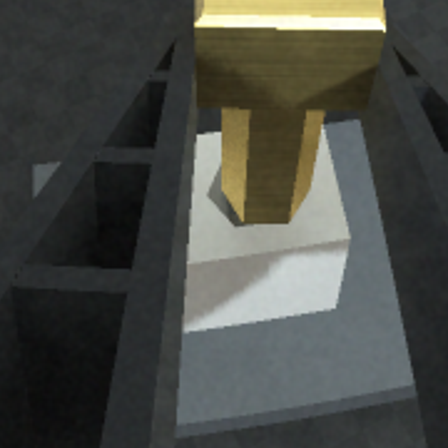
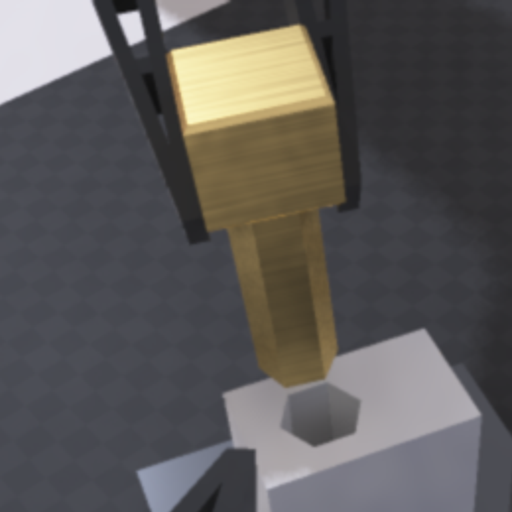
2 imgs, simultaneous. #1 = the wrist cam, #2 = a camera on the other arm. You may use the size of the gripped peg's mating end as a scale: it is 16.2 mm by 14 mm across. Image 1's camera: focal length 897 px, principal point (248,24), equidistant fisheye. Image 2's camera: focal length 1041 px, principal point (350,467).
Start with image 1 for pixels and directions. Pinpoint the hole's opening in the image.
(251,188)

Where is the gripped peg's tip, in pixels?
(265,189)

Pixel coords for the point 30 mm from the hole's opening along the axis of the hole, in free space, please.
(249,106)

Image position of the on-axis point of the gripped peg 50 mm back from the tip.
(282,18)

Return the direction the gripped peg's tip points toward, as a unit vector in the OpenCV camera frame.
[-0.03, 0.62, 0.79]

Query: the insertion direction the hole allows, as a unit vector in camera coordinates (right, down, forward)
[0.02, 0.61, 0.79]

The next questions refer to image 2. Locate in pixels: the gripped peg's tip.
(298,358)

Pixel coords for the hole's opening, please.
(320,413)

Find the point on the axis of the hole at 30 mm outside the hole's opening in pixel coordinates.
(310,305)

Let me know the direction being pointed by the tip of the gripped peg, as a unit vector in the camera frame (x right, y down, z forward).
[0.09, 0.61, 0.79]

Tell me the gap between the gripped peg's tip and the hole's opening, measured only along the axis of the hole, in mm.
11.0 mm

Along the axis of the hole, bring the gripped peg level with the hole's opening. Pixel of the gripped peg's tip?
(302,396)

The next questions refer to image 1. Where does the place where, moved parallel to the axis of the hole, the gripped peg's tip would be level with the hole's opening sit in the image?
(265,215)

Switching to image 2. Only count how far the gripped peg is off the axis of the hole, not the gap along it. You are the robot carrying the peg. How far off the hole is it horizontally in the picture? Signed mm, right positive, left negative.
-3.3 mm

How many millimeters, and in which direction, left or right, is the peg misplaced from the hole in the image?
3.3 mm, left

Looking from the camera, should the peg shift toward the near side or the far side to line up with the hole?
Near side

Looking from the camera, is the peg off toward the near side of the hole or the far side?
Far side

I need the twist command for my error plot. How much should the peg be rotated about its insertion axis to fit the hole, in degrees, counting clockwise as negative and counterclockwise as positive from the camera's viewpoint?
10°

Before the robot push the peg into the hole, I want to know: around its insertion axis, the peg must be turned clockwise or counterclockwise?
Counterclockwise

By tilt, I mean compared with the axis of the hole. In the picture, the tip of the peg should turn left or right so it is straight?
left
